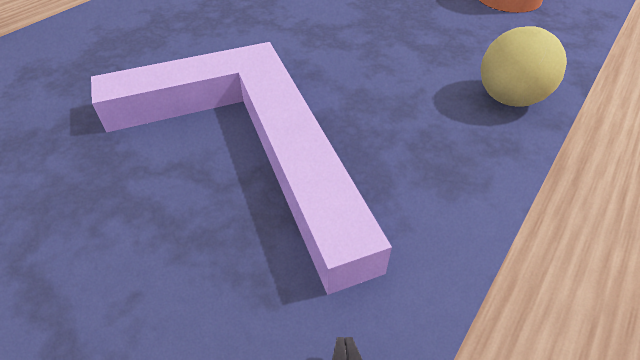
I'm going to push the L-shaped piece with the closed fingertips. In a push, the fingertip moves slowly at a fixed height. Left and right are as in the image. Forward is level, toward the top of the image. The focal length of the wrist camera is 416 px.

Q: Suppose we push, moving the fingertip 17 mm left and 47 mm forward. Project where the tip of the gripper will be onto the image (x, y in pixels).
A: (298, 234)

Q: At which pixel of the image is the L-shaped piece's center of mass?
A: (248, 122)

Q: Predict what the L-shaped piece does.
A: It slides along with almost no turn.
